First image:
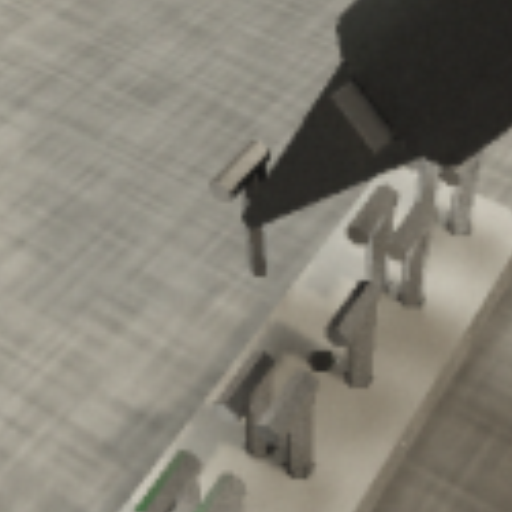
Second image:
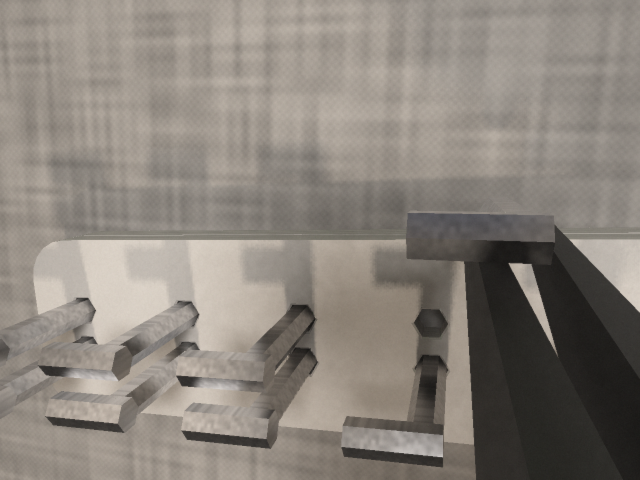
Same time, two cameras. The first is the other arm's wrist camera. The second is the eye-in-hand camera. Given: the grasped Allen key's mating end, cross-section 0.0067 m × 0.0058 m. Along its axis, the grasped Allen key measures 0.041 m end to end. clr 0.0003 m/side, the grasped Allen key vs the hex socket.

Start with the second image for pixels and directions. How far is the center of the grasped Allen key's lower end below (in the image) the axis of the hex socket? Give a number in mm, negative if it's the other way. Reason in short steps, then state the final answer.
Leading end at (496, 211), hex socket at (430, 323)
Gap along the axis ≈ 7.6 mm
Pushed straight in, it lands at (493, 207)
Its miss has a component of 119.7 px toward the top of the picture
Scale that way ≈ 4.6 px/mm
Offset = 119.7 / 4.6 = 26.0 mm
So: -26.0

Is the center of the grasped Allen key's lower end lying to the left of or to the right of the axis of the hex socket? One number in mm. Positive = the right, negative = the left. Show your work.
Leading end at (496, 211), hex socket at (430, 323)
Gap along the axis ≈ 7.6 mm
Pushed straight in, it lands at (493, 207)
Its miss has a component of 57.0 px to the right
Scale that way ≈ 4.89 px/mm
Offset = 57.0 / 4.89 = 11.7 mm
So: 11.7

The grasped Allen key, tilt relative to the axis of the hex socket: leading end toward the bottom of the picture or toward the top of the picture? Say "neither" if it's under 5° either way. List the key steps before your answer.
Leading end at (496, 211)
30 mm back along its center line: (513, 230)
If it were straight, that would be at (512, 238)
The difference has a component of 8.9 px toward the top of the picture
At about 7.31 px/mm, that's 8.9 / 7.31 = 1.2 mm
Its back end leans asin(1.2 / 30) = 2° that way, so its leading end points toward the bottom of the picture
So: neither
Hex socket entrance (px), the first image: (321, 359)
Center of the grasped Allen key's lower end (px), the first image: (260, 268)
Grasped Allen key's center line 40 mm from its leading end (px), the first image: (251, 152)
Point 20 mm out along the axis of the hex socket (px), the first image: (322, 308)
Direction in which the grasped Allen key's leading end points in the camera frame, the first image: [0.02, 0.65, 0.76]
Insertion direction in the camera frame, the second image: [0.25, -0.17, 0.95]
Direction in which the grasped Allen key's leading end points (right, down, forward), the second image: [0.25, -0.13, 0.96]
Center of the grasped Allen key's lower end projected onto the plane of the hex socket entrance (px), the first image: (261, 288)
